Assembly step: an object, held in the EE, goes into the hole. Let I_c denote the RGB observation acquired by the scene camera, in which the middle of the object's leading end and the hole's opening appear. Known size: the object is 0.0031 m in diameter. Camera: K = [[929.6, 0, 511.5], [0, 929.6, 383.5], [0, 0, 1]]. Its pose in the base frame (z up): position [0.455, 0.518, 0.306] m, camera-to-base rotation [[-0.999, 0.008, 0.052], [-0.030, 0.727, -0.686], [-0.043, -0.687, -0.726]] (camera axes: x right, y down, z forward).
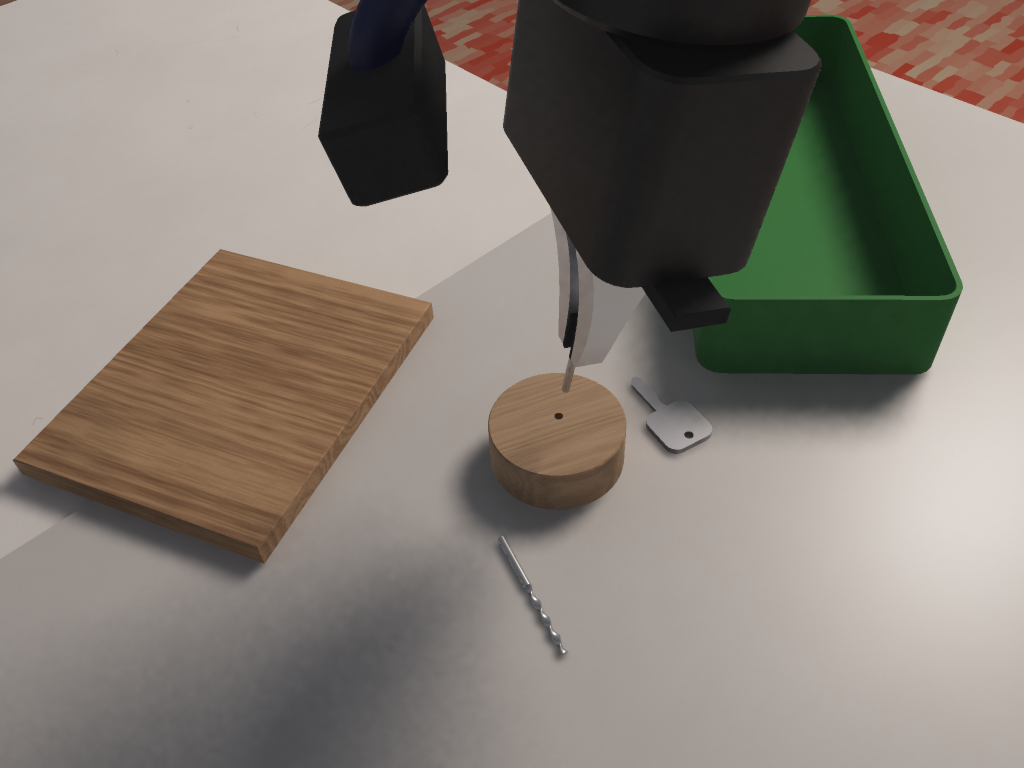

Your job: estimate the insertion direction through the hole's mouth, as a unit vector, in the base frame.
[0.00, 0.00, -1.00]

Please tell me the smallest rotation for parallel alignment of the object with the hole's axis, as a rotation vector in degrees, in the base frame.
[9, 8, 0]

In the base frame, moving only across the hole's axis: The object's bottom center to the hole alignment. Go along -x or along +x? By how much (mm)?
+x, 2.7 mm

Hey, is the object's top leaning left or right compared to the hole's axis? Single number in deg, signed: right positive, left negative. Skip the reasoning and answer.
7.6

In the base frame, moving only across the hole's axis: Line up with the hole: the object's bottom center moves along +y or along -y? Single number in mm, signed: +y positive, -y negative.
-5.4

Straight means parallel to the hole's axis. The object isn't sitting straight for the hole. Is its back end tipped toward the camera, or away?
Toward

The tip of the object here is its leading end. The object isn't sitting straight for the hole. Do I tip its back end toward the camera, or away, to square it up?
Away

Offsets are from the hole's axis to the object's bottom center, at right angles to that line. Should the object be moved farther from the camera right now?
Yes

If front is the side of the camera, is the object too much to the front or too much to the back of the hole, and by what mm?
Too much to the front, 5.4 mm.
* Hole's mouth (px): (558, 416)
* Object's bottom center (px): (565, 389)
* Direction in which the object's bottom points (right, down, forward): [-0.08, 0.56, 0.83]
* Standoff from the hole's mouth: 21.5 mm
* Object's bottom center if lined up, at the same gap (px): (558, 379)
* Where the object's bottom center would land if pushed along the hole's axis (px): (565, 426)
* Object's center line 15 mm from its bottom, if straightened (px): (565, 362)
